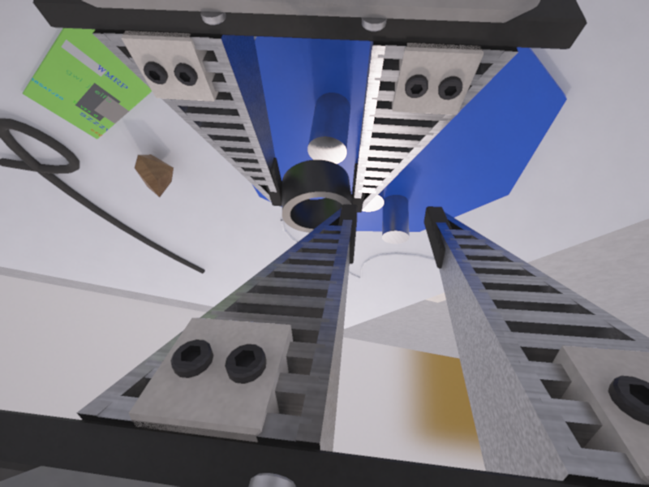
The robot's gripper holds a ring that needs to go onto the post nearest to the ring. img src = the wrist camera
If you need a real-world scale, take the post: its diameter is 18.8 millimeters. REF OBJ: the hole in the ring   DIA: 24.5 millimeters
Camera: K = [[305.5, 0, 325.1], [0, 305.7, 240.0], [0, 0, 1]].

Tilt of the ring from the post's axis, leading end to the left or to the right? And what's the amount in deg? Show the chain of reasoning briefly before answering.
Leading end at (315, 183)
10 mm back along its center line: (317, 200)
If it were straight, that would be at (313, 200)
The difference has a component of 3.7 px to the right
At about 2.21 px/mm, that's 3.7 / 2.21 = 1.7 mm
Its rear end leans asin(1.7 / 10) = 10° that way, so its leading end points to the left
Answer: left, 10°
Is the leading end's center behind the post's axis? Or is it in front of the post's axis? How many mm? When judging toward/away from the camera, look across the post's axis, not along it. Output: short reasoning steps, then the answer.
Leading end at (315, 183), post at (327, 151)
Gap along the axis ≈ 16.8 mm
Pushed straight on, it lands at (319, 156)
Its miss has a component of 5.8 px away from the viewer
Scale that way ≈ 1.45 px/mm
Offset = 5.8 / 1.45 = 4.0 mm
Answer: behind, 4.0 mm
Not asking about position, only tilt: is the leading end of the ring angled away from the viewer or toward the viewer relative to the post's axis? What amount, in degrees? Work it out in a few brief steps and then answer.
If it were straight, the ring would be seen about 53° from end-on
It's seen about 50° from end-on
Its rear end leans 53 - 50 = 3° toward the viewer, so its leading end points away from the viewer
Answer: away, 3°
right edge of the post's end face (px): (346, 154)
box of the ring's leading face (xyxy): [281, 158, 349, 203]
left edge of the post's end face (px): (307, 148)
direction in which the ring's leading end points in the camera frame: [-0.07, -0.87, 0.49]
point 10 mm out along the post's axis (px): (324, 167)
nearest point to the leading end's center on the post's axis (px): (323, 178)
